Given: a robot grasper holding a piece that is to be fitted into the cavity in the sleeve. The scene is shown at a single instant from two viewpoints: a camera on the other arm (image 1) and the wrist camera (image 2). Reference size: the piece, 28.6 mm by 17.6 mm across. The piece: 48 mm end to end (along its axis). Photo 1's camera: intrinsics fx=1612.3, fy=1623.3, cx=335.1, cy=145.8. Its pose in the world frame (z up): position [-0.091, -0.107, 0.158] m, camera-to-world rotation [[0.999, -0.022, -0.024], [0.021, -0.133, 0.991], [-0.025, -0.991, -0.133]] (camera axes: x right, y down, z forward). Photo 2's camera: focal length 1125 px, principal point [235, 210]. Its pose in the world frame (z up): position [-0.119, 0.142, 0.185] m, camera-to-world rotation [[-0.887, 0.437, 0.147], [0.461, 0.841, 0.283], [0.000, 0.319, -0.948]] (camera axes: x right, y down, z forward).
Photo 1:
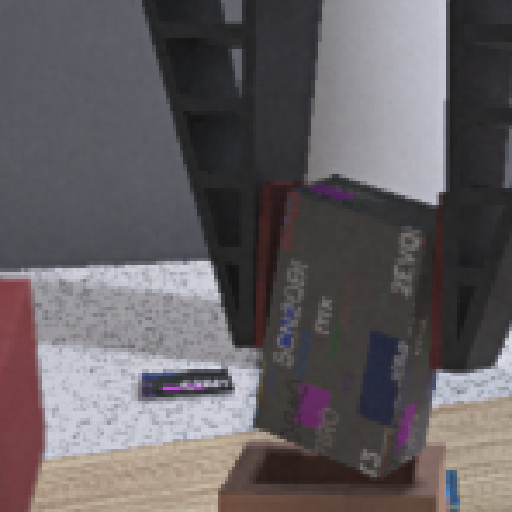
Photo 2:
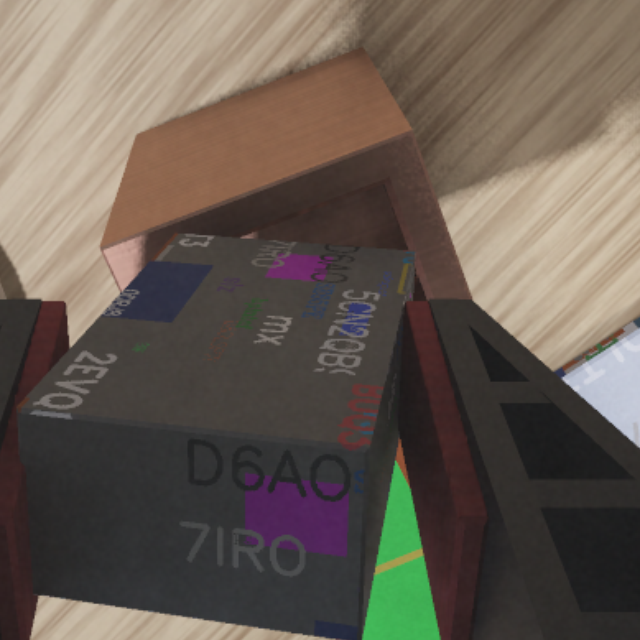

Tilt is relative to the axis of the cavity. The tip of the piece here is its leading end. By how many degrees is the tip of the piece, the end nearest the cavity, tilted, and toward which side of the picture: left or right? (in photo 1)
10° to the left
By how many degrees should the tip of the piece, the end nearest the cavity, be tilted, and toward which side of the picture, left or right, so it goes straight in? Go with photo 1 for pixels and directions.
10° to the right
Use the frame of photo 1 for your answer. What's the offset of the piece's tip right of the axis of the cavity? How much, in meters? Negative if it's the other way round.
0.000
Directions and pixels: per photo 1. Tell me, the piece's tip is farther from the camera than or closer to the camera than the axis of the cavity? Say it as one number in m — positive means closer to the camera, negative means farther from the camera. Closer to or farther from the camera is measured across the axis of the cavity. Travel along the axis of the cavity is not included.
0.001
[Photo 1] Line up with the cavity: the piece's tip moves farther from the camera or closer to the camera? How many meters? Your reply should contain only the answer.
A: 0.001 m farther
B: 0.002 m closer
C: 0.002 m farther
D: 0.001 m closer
A
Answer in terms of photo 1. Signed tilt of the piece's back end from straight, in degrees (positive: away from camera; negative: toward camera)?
-8°
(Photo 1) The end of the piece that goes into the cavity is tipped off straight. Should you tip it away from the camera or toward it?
toward
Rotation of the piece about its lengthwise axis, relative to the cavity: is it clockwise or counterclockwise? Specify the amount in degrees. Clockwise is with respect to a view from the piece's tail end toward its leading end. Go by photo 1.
clockwise, 22 degrees
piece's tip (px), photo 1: [338, 438]
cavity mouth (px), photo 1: [336, 466]
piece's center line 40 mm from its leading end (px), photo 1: [371, 243]
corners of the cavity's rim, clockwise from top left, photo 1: [267, 449], [417, 451], [410, 484], [251, 481]
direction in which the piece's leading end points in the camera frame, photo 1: [-0.16, 0.95, 0.26]
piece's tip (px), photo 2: [291, 310]
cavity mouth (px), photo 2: [296, 295]
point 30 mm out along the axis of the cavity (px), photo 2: [311, 413]
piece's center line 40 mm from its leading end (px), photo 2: [210, 477]
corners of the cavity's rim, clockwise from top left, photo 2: [155, 271], [385, 186], [434, 320], [213, 398]
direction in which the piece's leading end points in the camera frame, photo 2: [0.22, -0.28, 0.93]
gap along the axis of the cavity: 0.006 m
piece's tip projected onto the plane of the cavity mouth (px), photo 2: [289, 292]
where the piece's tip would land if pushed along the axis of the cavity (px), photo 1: [338, 467]
